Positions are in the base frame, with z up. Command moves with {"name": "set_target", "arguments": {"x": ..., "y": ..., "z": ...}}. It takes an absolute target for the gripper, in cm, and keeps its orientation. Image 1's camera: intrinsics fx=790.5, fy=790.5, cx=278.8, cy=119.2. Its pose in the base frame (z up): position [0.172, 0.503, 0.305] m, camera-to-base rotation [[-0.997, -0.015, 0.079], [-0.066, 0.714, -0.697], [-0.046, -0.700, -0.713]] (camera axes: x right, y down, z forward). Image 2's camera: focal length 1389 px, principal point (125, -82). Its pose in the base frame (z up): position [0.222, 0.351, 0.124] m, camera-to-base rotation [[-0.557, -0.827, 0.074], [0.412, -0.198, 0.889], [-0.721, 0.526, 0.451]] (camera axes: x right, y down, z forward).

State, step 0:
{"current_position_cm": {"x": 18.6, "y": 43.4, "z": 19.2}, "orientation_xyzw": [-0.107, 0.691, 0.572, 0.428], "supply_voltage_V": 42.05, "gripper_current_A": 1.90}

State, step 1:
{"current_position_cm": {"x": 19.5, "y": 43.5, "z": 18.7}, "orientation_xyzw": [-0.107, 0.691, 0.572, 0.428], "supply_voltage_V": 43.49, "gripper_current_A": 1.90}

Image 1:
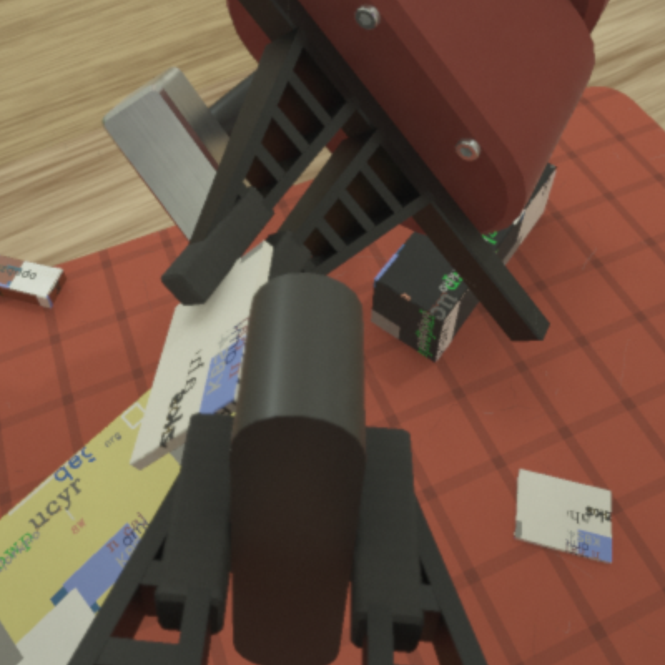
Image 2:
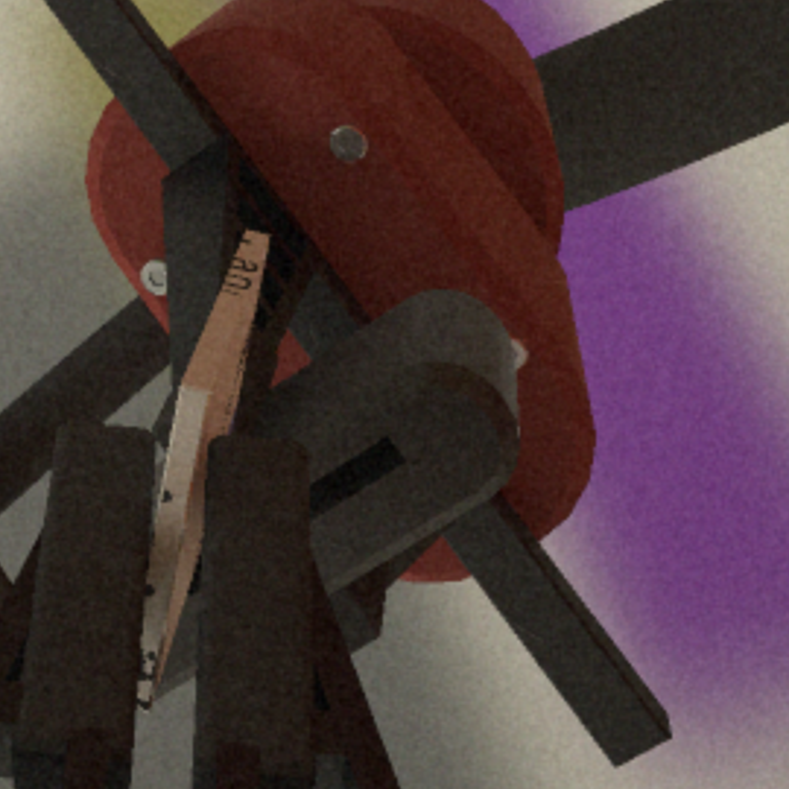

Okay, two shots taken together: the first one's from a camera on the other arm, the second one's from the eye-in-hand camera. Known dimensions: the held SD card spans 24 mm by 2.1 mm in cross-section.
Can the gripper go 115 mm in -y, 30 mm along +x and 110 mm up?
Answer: {"name": "set_target", "arguments": {"x": 22.5, "y": 32.0, "z": 29.7}}
